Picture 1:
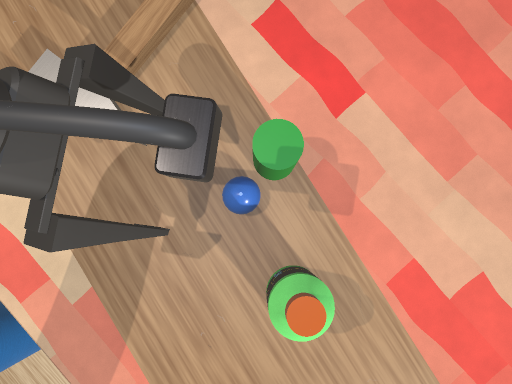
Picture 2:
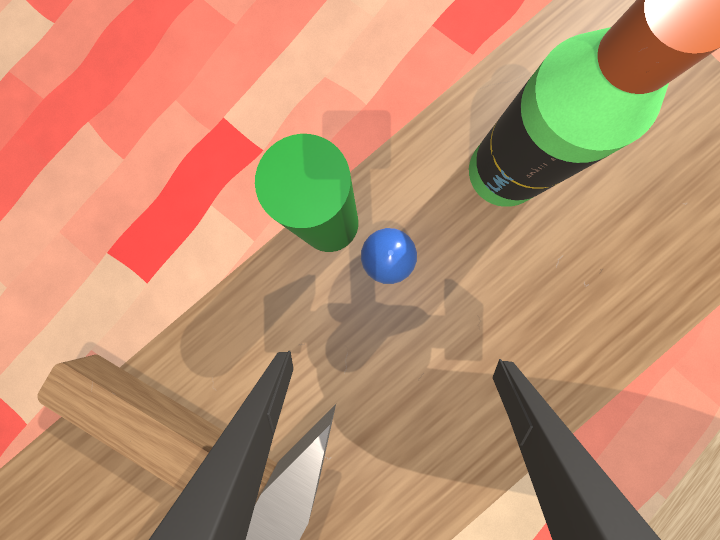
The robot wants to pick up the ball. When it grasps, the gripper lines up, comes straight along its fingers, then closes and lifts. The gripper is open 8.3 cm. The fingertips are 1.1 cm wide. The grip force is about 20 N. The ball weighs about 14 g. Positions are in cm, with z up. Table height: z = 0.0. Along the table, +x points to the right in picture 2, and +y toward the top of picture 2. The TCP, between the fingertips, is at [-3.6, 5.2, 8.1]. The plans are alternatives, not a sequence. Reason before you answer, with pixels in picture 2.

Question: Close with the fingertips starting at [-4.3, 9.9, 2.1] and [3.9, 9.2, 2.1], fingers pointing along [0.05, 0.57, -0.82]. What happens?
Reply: Open fingertips: [372, 261] and [507, 273]
Their height above the table: 2.1 cm
Way in: a finger hits the ball at [371, 268].
Answer: A finger hits the ball on the way in.

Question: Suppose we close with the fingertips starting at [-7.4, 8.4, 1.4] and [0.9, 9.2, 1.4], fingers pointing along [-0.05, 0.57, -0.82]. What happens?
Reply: Open fingertips: [326, 286] and [453, 274]
Their height above the table: 1.4 cm
Way in: clear.
The fingers overlap it by 0.9 cm from their tips.
They meet a corner or a slope.
That's too steep for friction to hold.
Answer: It slips out as the fingers close.

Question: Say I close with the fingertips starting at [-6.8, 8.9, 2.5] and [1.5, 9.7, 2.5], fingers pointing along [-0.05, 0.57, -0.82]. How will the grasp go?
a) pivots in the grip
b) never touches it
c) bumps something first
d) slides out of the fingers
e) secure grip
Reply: Open fingertips: [332, 278] and [468, 265]
Their height above the table: 2.5 cm
Way in: clear.
The fingers overlap it by 0.6 cm from their tips.
They meet a corner or a slope.
That's too steep for friction to hold.
Answer: d

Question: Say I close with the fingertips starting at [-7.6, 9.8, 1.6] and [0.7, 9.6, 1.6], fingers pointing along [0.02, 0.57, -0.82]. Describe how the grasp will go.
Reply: Open fingertips: [322, 264] and [451, 267]
Their height above the table: 1.6 cm
Way in: clear.
The fingers overlap it by 1.6 cm from their tips.
Width at the pads: 3.5 cm
Once gripped, the pads press on it about 5° from head-on.
Weight: about 14 g
Center of mass: [388, 256]
The pads can hold that.
Answer: It's held firmly, and lifts cleanly.

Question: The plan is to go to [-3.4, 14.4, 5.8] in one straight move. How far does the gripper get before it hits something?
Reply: Path of the gripper's tip: [392, 364] to [391, 167]
Height above the table: 8.1 cm to 5.8 cm
After 5.3 cm, a finger hits the plastic cylinder at [301, 231].
Answer: About 5.3 cm

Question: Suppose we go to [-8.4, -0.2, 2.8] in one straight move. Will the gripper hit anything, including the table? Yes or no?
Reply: Path of the gripper's tip: [392, 364] to [303, 432]
Height above the table: 8.1 cm to 2.8 cm
Nothing is in the way.
Answer: No
